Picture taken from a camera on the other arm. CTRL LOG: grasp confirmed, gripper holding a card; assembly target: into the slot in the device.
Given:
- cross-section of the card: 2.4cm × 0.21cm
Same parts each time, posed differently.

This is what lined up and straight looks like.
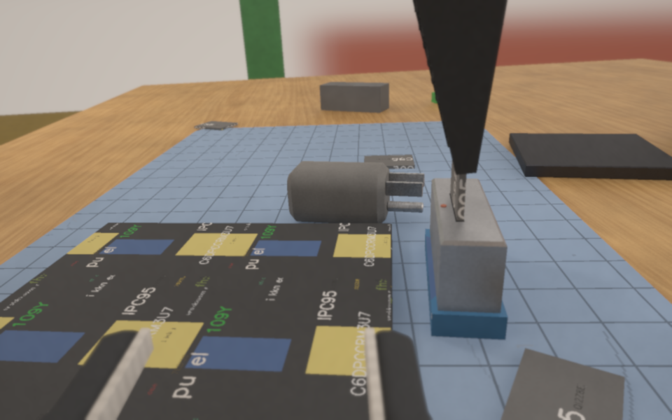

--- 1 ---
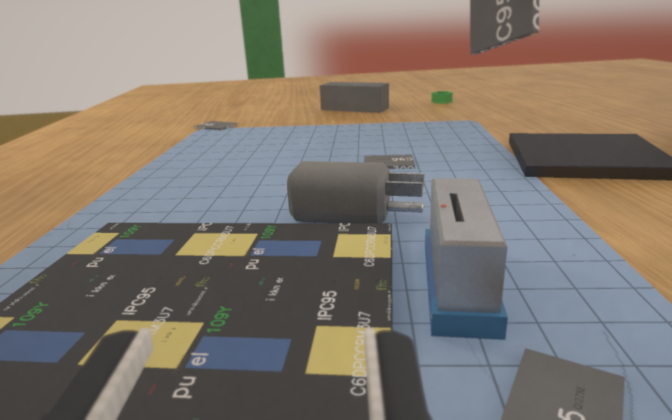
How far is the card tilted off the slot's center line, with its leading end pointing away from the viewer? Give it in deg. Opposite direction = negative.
-16

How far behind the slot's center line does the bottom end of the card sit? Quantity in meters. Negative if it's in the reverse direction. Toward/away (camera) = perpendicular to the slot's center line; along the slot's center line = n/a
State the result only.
-0.0061
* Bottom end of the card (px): [501, 44]
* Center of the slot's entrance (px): [456, 206]
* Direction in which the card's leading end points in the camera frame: [0.03, 0.99, 0.10]

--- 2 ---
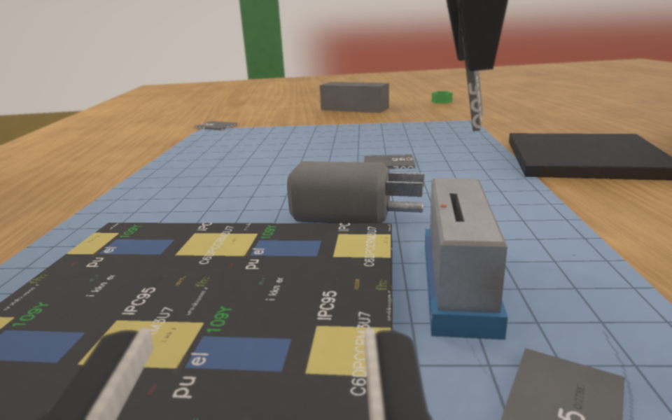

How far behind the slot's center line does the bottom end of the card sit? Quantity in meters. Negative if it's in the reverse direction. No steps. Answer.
-0.0013
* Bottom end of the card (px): [478, 121]
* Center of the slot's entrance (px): [456, 206]
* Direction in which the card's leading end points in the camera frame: [0.21, 0.91, 0.35]
